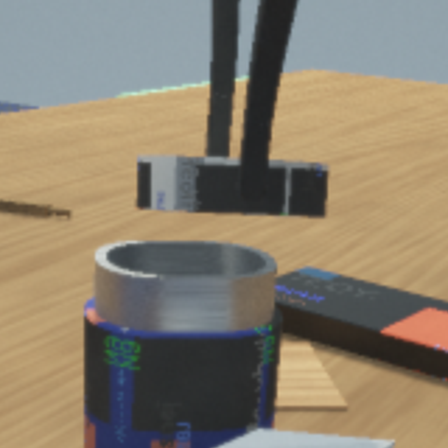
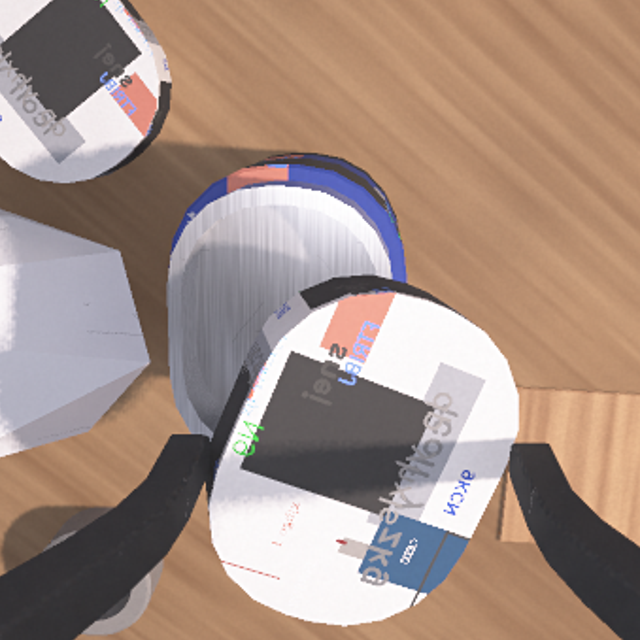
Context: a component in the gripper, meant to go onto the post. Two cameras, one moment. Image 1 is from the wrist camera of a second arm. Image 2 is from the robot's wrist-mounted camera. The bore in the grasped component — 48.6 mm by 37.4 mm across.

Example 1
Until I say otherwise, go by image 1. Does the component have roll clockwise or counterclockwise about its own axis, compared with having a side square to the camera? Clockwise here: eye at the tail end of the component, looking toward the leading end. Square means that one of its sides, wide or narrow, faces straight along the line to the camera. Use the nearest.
Clockwise
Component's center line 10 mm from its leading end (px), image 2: (361, 458)
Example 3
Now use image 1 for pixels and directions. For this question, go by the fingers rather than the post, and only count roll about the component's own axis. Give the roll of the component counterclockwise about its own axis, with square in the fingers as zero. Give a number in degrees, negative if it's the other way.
-23
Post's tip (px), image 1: (186, 258)
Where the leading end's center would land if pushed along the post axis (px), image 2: (350, 417)
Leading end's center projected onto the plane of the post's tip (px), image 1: (229, 247)
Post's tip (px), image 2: (280, 335)
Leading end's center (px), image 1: (231, 213)
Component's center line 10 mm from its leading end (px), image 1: (233, 175)
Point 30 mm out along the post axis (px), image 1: (191, 142)
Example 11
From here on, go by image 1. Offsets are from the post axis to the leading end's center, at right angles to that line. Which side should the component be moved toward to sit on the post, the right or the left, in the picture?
left
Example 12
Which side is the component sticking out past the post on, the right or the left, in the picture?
right
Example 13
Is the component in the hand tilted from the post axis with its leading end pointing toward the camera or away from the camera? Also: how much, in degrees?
Toward, 12 deg
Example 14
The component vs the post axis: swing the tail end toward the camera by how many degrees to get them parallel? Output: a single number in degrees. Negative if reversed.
12
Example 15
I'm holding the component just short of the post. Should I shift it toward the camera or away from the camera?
I should shift it toward the camera.
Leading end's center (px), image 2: (348, 434)
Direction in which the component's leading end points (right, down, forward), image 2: [-0.22, -0.30, 0.93]
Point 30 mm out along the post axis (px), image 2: (260, 384)
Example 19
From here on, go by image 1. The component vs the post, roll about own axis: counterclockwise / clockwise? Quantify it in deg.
Clockwise, 23 deg
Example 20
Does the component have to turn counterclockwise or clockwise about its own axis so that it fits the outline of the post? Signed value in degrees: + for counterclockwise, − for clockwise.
23
